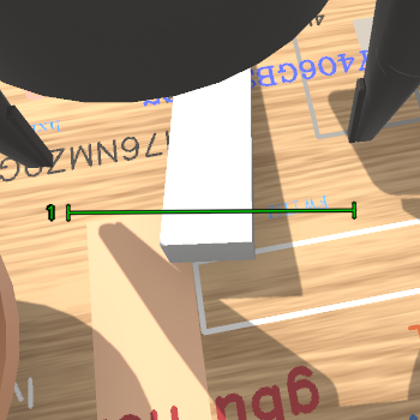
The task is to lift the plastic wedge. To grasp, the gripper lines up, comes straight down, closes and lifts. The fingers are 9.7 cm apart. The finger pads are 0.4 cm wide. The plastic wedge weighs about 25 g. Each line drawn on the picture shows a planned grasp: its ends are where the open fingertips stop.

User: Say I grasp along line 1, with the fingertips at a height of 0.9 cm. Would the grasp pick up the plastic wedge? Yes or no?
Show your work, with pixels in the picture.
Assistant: Open fingertips: (68, 212) and (354, 210)
Way in: clear.
The fingers overlap it by 0.8 cm from their tips.
Width at the pads: 2.8 cm
Once gripped, the pads press on it head-on.
Weight: about 25 g
Center of mass: (211, 171), 1.6 cm horizontally from the middle of where it's gripped
The pads can hold that.
Answer: Yes
